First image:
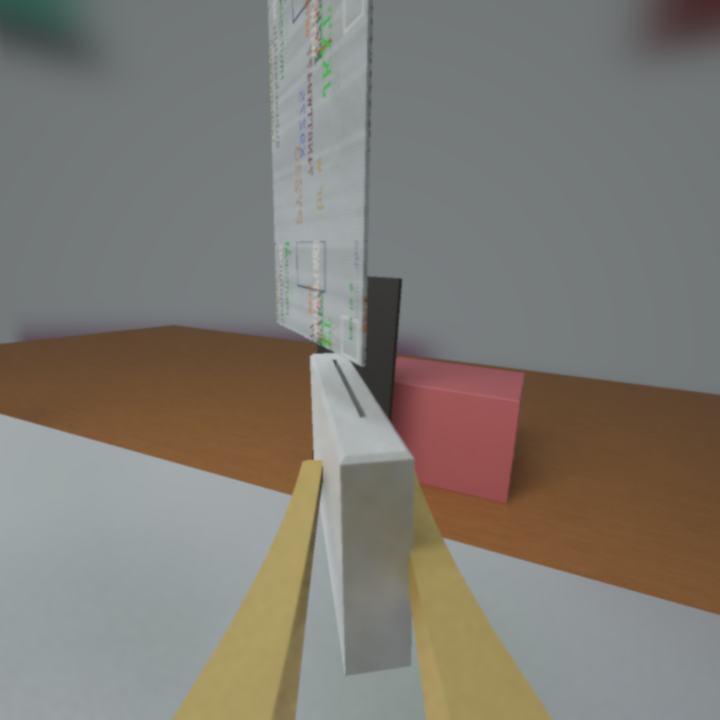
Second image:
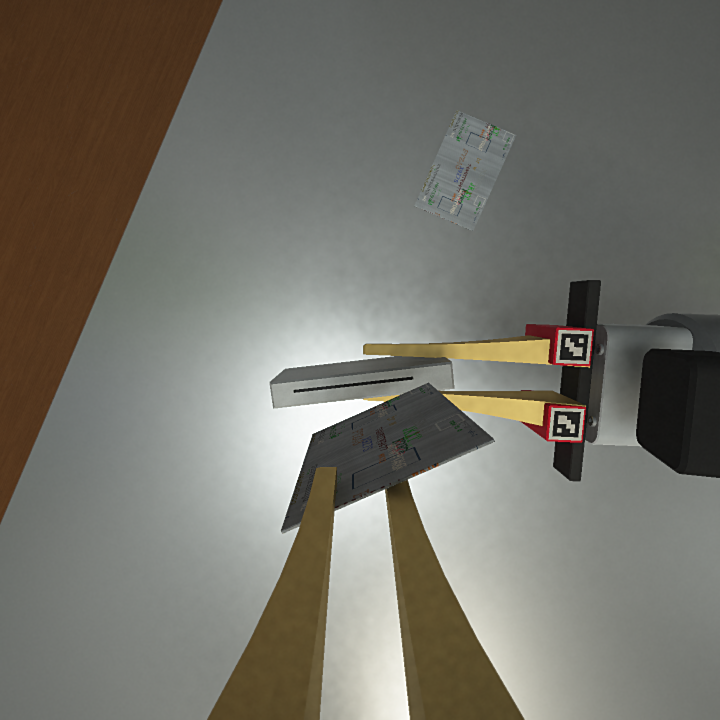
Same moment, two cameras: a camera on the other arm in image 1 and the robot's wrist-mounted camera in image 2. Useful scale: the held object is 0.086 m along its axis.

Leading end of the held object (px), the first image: (311, 339)
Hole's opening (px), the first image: (345, 381)
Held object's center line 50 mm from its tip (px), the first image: (309, 110)
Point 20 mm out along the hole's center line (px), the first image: (344, 306)
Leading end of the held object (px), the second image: (370, 409)
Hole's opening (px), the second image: (353, 384)
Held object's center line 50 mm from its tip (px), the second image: (377, 442)
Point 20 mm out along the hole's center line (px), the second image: (352, 393)
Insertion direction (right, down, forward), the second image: [0.02, -0.12, 0.99]
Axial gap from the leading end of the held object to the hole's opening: 13 mm
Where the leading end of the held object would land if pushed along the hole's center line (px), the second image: (370, 402)
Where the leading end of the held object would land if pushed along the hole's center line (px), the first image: (313, 391)

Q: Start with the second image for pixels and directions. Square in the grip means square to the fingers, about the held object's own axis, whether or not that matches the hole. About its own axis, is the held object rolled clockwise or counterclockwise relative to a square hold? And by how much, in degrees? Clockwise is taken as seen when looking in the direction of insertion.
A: Counterclockwise, 23 degrees

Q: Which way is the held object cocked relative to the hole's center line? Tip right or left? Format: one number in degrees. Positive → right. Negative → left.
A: -1

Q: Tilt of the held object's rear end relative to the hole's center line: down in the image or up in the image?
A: Up

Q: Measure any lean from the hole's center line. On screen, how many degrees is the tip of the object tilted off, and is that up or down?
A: 2°, down

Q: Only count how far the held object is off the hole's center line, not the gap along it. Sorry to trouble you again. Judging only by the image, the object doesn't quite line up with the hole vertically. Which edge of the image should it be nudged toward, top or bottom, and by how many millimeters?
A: Top, 8 mm

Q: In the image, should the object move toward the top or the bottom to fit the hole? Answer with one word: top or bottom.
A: top

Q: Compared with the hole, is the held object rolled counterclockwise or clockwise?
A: Counterclockwise

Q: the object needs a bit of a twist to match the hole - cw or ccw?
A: cw

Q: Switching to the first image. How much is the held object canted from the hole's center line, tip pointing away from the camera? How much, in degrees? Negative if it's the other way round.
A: 1
